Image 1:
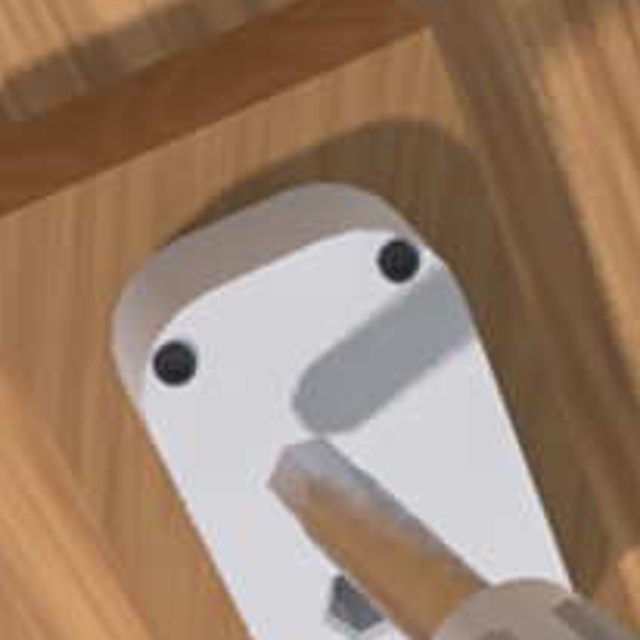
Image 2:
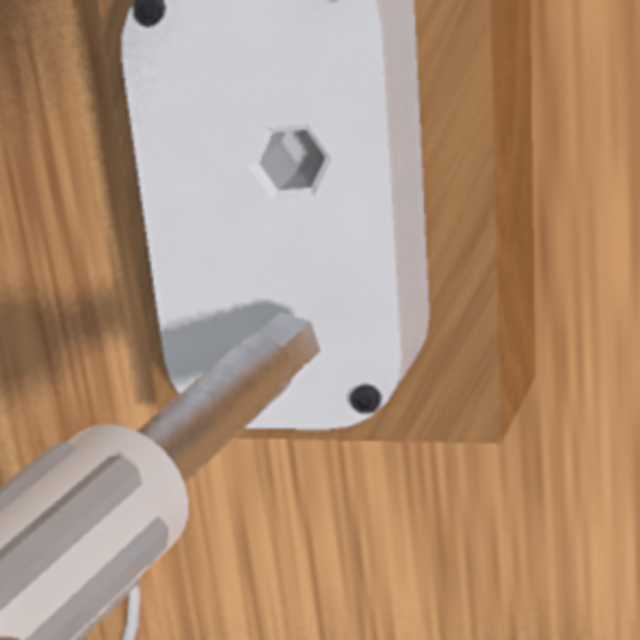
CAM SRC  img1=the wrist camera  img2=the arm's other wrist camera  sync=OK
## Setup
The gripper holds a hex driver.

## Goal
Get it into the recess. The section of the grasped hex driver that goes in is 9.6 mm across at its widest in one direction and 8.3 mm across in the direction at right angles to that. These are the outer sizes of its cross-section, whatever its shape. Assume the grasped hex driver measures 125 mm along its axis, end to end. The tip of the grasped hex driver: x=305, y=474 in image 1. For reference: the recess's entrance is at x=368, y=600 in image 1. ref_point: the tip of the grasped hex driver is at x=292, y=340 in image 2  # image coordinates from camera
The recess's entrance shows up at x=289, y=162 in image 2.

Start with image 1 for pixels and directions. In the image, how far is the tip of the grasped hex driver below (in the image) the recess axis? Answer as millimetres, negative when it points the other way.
-22.3
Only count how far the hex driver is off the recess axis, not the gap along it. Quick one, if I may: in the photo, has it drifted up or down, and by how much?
Up, 22.3 mm
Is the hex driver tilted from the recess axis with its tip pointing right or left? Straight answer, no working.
Left
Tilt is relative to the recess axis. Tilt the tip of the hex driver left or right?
Right
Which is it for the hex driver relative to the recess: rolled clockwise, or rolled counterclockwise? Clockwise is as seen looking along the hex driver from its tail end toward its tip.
Clockwise
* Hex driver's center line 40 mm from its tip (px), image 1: x=464, y=627
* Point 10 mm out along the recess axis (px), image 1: x=393, y=639
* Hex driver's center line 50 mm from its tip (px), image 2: x=122, y=491
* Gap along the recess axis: 9.5 mm
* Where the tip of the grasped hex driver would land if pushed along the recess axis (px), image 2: x=312, y=315
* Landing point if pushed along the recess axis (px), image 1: x=283, y=439
